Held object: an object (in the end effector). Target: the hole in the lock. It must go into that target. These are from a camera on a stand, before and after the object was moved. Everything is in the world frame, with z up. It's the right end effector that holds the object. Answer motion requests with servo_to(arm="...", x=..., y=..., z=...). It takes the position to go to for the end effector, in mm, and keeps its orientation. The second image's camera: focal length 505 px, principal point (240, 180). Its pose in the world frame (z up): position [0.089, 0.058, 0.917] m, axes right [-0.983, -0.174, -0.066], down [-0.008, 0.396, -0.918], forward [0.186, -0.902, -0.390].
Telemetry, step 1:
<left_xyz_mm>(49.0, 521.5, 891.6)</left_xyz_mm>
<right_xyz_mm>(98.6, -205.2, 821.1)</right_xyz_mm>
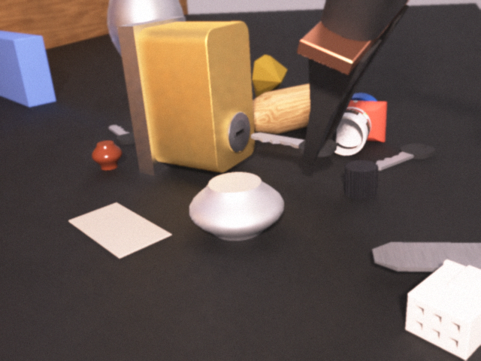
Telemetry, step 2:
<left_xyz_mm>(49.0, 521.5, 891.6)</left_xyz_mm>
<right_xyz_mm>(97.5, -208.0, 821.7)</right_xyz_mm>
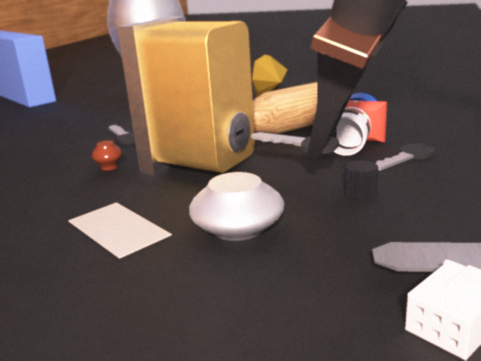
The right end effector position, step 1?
(98.6, -205.2, 821.1)

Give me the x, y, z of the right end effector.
(97.5, -208.0, 821.7)
